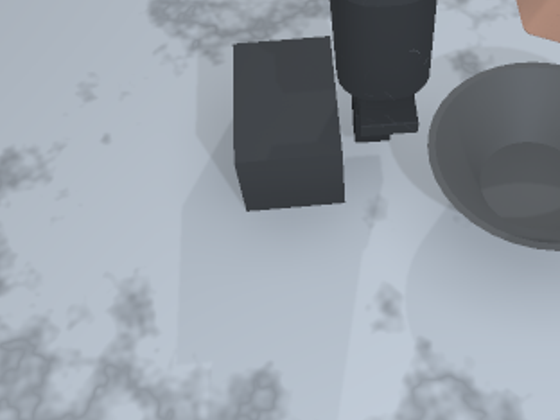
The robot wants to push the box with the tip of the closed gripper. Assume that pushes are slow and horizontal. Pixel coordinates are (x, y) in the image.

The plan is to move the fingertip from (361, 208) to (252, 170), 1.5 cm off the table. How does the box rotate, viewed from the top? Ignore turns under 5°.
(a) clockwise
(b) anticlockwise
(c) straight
a
